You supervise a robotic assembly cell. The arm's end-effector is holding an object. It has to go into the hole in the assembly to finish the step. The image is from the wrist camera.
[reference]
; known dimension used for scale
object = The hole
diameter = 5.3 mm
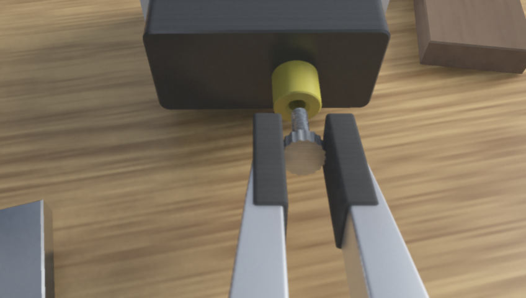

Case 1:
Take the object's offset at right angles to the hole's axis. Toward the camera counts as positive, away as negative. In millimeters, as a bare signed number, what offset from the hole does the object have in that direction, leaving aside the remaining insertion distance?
-0.8
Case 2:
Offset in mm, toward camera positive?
-0.8 mm
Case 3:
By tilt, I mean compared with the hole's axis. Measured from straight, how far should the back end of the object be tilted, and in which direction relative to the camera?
19°, away from the camera
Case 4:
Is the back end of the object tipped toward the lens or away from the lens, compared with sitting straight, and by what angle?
Toward the lens, 19°
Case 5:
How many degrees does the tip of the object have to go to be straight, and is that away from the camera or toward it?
19°, toward the camera
